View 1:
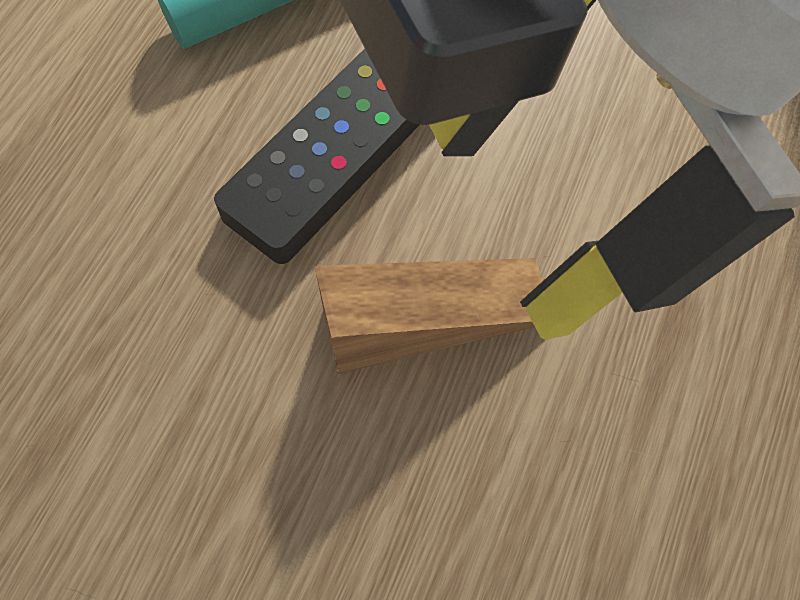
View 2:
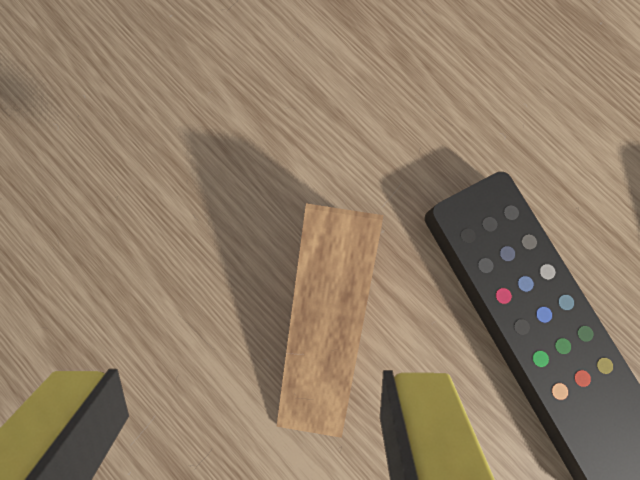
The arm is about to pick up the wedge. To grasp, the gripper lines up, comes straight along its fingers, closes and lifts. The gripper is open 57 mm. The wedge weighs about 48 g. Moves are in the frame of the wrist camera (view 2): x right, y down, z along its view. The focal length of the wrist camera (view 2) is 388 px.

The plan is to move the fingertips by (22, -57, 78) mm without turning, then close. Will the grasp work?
No

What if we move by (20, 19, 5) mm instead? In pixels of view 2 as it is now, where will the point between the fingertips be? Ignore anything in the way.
(341, 465)

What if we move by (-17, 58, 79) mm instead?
(243, 455)

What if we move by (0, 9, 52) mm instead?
(277, 360)

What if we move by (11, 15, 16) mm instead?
(303, 426)
